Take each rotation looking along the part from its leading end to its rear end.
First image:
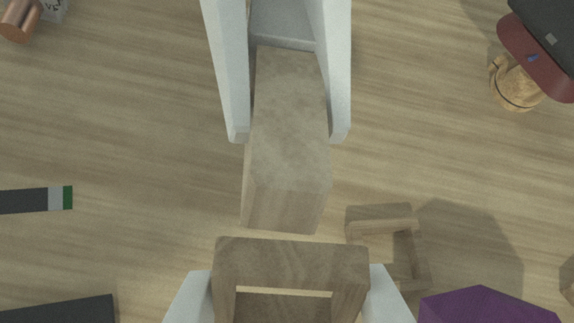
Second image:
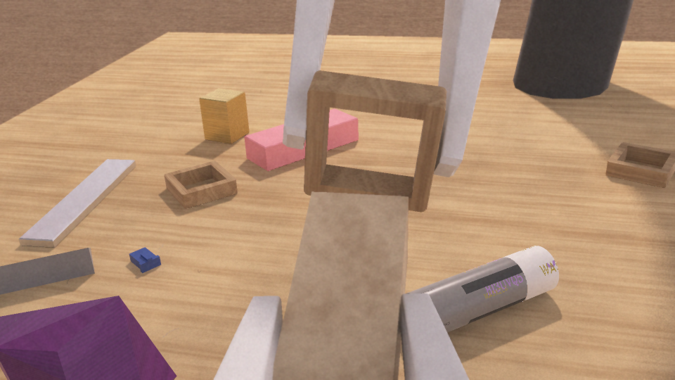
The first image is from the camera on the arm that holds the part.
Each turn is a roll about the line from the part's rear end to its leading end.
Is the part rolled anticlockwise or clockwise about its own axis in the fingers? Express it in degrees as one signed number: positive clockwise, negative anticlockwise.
-6
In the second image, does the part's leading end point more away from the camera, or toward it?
Toward
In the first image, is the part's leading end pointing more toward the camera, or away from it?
Away
